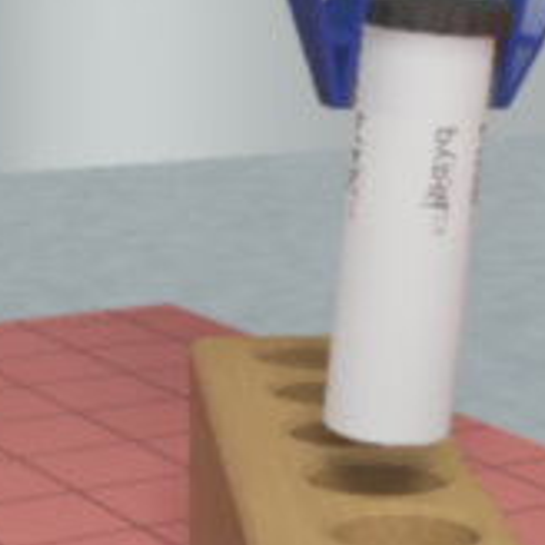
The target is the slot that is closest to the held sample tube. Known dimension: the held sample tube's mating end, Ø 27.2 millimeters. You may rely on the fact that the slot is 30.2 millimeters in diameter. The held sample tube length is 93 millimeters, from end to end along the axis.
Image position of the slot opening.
(377, 473)
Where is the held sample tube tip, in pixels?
(386, 428)
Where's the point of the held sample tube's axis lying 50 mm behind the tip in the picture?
(410, 202)
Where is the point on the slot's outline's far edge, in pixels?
(378, 454)
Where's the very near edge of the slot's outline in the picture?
(376, 493)
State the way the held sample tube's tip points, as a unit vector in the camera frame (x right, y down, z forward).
[-0.10, 0.97, 0.23]
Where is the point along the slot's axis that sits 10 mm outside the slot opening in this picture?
(378, 429)
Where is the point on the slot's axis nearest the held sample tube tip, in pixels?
(378, 425)
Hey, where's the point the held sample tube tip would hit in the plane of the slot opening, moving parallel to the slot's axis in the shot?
(385, 476)
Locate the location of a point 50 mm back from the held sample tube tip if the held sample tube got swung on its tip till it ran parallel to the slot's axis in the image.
(391, 199)
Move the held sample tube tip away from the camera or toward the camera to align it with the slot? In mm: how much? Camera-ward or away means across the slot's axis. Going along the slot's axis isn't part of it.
Can't tell exactly from this view: probably between 6 mm toward and 5 mm away. A closer look or another angle would help.
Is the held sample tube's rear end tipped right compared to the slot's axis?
yes
